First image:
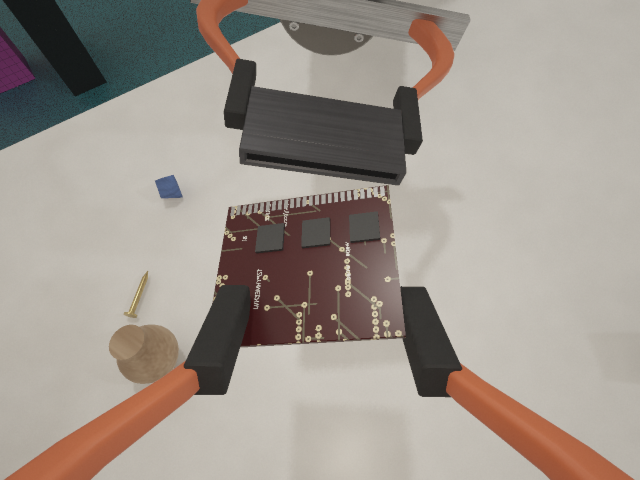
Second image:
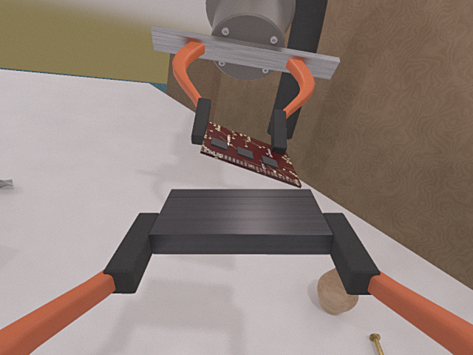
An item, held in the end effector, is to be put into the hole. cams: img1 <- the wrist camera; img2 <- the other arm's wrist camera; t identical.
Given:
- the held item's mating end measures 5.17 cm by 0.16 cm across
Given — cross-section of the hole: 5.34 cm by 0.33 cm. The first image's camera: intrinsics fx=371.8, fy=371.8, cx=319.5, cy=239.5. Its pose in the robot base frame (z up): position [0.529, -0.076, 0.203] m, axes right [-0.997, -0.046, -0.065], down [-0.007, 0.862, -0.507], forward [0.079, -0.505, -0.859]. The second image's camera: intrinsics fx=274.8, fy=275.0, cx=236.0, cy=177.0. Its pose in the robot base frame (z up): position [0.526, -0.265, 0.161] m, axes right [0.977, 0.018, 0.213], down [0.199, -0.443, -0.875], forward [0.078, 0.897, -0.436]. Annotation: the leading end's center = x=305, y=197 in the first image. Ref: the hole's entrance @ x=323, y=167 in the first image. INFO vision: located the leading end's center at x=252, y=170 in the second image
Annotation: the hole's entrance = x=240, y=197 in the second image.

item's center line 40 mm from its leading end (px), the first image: x=301, y=320
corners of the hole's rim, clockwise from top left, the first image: x=246, y=154, x=398, y=175, x=395, y=180, x=246, y=160
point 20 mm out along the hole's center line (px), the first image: x=320, y=215
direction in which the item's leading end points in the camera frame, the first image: [0.01, -0.85, 0.52]
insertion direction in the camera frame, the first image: [0.04, -0.87, 0.49]
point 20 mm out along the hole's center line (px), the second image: x=240, y=177
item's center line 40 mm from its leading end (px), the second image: x=248, y=140
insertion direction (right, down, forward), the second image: [-0.01, 0.42, -0.91]
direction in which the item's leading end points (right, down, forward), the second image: [0.02, 0.47, -0.89]
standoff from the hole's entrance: 17.1 mm
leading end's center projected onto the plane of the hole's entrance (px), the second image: x=254, y=186
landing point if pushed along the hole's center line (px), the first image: x=309, y=155
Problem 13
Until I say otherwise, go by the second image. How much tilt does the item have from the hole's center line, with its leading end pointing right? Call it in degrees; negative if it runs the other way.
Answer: 1
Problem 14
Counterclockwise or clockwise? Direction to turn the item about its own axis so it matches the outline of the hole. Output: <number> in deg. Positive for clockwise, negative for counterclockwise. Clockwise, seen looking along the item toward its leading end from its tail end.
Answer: 22
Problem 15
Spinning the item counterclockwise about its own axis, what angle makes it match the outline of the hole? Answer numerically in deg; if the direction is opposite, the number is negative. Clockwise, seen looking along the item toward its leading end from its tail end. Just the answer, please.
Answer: -22
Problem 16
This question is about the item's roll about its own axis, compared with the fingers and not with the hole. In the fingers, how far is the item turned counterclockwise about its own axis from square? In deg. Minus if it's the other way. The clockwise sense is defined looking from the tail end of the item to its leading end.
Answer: 13
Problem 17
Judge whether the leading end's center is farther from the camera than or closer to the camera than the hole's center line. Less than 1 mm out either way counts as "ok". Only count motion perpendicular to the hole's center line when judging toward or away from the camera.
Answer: closer
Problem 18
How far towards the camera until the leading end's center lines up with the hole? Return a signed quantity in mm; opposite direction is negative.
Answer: -4.8
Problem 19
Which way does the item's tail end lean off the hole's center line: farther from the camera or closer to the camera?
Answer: closer
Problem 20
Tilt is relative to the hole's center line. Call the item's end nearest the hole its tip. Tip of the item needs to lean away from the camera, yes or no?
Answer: No
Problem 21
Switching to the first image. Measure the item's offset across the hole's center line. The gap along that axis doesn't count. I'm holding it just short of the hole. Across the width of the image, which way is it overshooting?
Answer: To the left.
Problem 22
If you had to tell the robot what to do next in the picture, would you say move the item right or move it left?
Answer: I'd say move it right.
